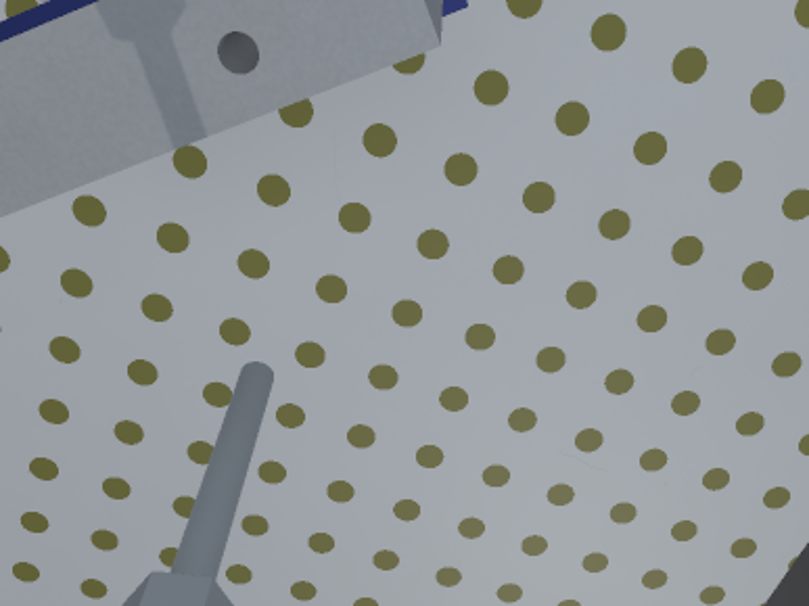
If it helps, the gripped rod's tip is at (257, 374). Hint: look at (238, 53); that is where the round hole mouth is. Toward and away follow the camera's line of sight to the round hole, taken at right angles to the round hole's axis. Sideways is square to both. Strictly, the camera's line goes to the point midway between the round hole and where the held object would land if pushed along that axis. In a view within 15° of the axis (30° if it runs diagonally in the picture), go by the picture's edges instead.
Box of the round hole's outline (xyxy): [217, 31, 259, 74]
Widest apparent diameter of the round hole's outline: 45 px
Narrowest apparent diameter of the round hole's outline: 39 px
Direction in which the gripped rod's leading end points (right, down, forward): [-0.02, -0.55, 0.84]
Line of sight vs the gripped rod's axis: 35.1 degrees
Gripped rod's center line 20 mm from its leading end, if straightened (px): (224, 462)
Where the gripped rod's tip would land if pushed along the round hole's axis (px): (266, 350)
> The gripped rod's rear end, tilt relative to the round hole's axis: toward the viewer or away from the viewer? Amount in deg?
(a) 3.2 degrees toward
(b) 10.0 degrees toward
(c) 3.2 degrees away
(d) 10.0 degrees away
c
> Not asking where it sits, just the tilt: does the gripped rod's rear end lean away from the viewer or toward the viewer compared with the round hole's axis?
Away
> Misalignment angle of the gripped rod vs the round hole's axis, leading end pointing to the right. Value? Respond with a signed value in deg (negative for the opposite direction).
-2.1
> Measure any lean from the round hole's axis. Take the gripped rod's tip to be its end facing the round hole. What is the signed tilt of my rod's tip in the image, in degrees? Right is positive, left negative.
-2.1°
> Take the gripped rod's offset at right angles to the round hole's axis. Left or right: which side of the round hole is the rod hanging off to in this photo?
right
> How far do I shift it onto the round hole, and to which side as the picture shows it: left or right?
20.4 mm to the left
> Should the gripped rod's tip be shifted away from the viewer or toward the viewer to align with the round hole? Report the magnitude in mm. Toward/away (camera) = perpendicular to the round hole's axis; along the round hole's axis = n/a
Toward, 33.2 mm
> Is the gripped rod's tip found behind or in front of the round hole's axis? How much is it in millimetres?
Behind, 33.2 mm
